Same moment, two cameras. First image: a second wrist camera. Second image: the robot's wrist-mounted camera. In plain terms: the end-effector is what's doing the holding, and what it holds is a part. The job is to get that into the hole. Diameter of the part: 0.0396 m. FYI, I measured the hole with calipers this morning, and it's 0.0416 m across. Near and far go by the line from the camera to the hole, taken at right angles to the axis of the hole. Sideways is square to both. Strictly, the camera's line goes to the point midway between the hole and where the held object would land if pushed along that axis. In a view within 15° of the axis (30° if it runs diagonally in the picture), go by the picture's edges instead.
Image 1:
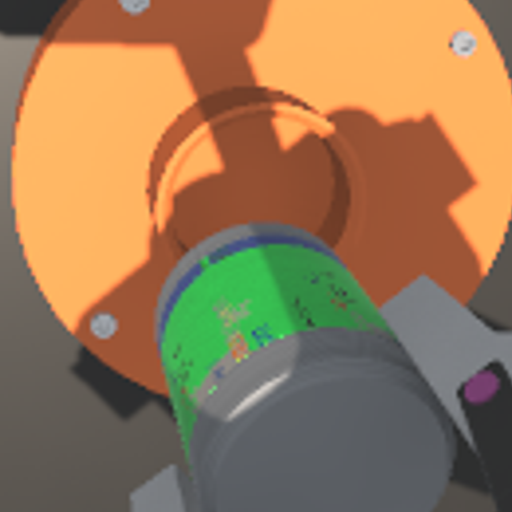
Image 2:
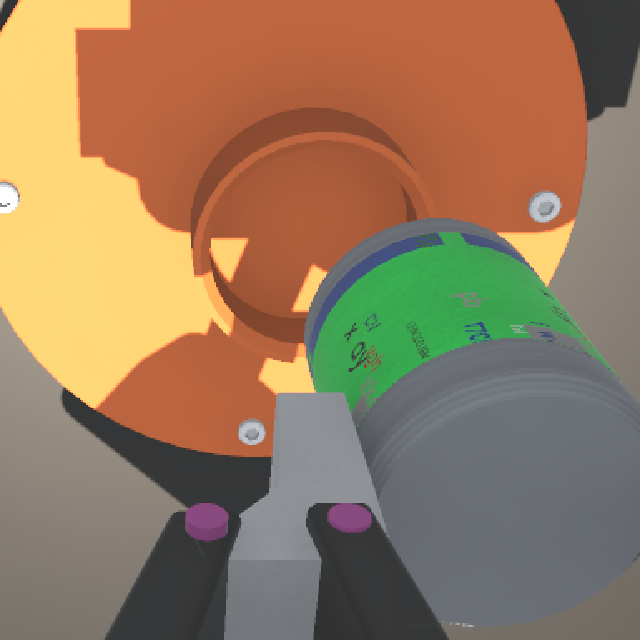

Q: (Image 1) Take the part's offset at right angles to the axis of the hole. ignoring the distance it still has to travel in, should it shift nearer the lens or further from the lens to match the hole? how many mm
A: nearer the lens, 3 mm
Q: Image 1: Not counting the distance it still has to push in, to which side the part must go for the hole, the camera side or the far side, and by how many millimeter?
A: To the camera side, 3 mm.
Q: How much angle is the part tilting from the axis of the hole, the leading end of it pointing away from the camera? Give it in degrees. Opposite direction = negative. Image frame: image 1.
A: 0
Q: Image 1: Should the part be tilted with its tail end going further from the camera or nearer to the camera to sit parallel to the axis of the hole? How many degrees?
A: 0°
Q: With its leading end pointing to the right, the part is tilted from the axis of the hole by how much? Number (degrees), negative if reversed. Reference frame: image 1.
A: 0
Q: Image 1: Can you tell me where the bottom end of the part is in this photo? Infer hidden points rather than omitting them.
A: (254, 314)
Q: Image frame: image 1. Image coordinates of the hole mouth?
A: (264, 209)
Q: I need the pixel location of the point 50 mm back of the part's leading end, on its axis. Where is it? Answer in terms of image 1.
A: (325, 465)
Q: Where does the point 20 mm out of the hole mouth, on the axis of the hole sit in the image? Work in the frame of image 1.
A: (287, 243)
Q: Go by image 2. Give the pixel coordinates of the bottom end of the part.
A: (418, 325)
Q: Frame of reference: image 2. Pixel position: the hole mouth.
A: (315, 255)
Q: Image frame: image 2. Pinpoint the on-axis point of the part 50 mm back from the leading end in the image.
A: (503, 496)
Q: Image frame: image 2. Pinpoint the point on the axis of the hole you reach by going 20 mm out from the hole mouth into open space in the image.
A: (330, 297)
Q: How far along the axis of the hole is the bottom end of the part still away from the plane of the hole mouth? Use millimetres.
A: 33 mm
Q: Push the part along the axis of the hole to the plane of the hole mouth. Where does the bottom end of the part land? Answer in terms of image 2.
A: (382, 251)
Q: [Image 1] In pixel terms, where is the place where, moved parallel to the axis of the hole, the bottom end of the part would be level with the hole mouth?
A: (221, 248)
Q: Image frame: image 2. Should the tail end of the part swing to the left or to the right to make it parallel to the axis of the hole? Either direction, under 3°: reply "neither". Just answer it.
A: neither
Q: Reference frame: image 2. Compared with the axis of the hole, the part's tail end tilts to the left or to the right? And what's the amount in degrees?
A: 0°
